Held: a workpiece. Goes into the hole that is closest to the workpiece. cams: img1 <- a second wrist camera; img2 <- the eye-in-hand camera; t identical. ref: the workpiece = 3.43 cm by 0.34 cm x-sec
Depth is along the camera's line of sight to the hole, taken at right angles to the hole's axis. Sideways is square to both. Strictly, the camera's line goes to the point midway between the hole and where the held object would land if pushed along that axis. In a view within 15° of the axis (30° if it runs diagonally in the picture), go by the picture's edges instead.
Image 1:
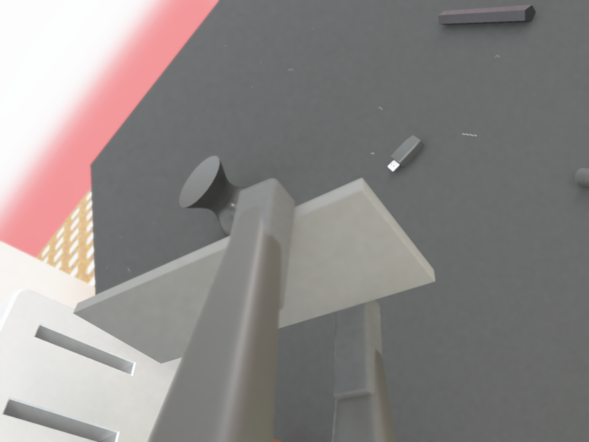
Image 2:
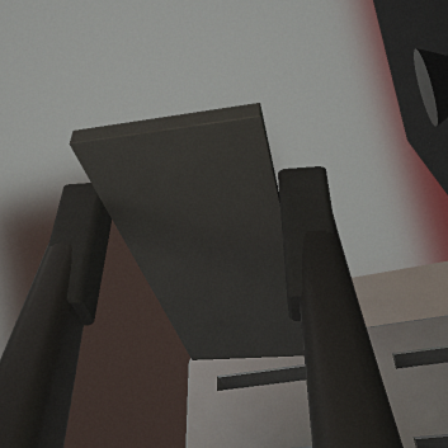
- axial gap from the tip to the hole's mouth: 21.7 mm
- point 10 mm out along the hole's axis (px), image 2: [262, 361]
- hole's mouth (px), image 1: [88, 350]
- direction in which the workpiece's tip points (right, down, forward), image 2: [0.27, 0.67, 0.69]
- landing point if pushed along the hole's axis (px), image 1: [84, 359]
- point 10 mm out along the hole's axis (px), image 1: [104, 339]
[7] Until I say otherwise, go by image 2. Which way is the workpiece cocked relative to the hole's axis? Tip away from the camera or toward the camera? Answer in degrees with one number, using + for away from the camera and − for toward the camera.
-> 8
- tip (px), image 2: [250, 352]
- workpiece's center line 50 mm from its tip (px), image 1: [244, 290]
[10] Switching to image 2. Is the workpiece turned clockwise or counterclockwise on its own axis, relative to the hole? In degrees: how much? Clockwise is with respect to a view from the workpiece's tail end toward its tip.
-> clockwise, 2 degrees
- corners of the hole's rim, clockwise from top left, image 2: [218, 376], [326, 362], [328, 376], [218, 389]
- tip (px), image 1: [121, 335]
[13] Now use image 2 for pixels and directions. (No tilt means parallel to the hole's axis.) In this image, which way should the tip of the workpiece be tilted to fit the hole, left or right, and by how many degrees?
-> Right, 4 degrees
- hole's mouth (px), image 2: [271, 376]
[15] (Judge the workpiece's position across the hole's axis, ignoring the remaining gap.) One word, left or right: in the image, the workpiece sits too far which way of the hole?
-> left
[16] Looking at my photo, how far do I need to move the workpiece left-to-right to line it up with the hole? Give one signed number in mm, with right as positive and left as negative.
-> +1.9 mm
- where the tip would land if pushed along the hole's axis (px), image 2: [270, 387]
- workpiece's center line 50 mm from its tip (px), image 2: [214, 259]
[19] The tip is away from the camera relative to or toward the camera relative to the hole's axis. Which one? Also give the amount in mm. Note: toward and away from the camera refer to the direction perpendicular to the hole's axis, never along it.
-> toward, 2.8 mm
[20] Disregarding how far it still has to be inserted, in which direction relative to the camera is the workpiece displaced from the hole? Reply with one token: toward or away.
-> toward
